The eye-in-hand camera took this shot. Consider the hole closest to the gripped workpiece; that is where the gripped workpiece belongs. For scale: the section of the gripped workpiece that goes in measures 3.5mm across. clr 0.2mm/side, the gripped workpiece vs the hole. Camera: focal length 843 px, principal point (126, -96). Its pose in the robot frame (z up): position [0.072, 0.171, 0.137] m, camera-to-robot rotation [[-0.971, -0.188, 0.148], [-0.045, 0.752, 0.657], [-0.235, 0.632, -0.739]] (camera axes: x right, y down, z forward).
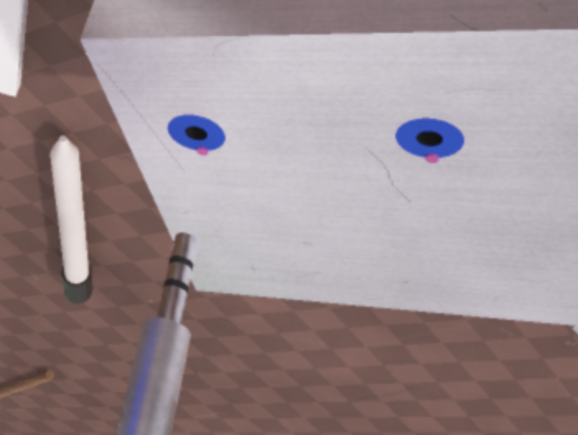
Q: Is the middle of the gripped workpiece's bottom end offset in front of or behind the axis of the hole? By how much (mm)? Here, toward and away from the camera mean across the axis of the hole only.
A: In front, 1.3 mm

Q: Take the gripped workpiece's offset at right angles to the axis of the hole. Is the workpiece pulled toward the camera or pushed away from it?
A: pulled

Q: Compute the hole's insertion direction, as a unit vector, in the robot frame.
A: [0.00, 0.00, -1.00]

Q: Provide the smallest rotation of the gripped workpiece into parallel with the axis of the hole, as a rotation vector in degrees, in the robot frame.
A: [0, -1, 0]

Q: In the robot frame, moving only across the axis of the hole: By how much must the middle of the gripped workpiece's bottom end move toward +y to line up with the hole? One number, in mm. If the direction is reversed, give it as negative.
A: 1.3

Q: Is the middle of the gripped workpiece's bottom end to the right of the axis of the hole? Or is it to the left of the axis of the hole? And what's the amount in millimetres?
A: Right, 1.8 mm

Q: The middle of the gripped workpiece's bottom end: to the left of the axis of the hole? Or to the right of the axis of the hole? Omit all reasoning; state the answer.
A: Right

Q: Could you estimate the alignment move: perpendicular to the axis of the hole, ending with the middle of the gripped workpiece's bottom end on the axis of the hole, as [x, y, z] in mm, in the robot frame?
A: [1.8, 1.3, 0.0]
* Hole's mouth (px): (196, 133)
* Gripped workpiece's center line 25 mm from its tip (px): (147, 415)
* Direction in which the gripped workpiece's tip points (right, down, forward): [0.25, -0.63, 0.73]
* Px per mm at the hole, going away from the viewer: 3.5
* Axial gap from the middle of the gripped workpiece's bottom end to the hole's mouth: 18.8 mm
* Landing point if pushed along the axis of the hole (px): (207, 131)
